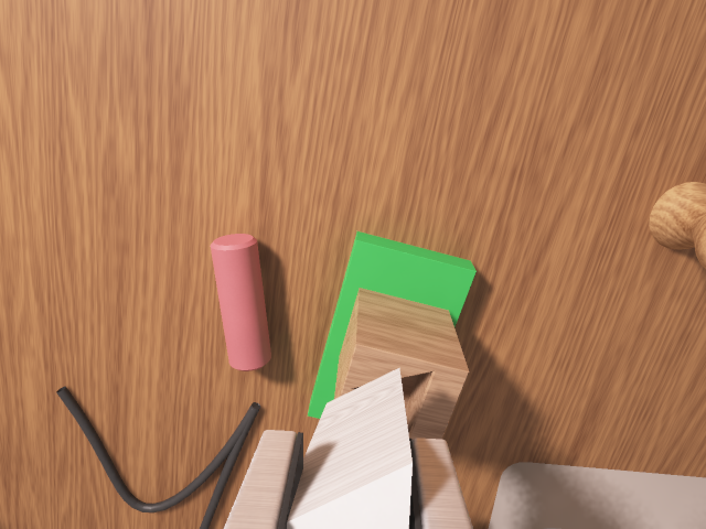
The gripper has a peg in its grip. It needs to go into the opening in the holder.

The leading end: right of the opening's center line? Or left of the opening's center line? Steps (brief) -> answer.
Leading end at (373, 406), opening at (398, 400)
Gap along the axis ≈ 23.3 mm
Pushed straight in, it lands at (373, 367)
Its miss has a component of 23.1 px left
Scale that way ≈ 2.68 px/mm
Offset = 23.1 / 2.68 = 8.6 mm
=> Left

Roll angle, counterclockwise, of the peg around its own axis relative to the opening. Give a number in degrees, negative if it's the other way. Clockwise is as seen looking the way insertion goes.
13

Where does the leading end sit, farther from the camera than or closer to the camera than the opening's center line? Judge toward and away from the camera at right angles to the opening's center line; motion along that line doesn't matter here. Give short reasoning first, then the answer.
Leading end at (373, 406), opening at (398, 400)
Gap along the axis ≈ 23.3 mm
Pushed straight in, it lands at (373, 367)
Its miss has a component of 34.1 px closer to the camera
Scale that way ≈ 2.26 px/mm
Offset = 34.1 / 2.26 = 15.1 mm
=> Closer

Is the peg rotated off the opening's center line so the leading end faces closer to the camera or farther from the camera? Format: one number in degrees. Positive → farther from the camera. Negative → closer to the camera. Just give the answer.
21

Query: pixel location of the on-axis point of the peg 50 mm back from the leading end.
(368, 473)

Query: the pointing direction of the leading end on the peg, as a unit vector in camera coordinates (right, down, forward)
[0.07, 0.00, 1.00]

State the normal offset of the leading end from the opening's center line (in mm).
17.4 mm

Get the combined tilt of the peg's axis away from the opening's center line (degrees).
21 degrees
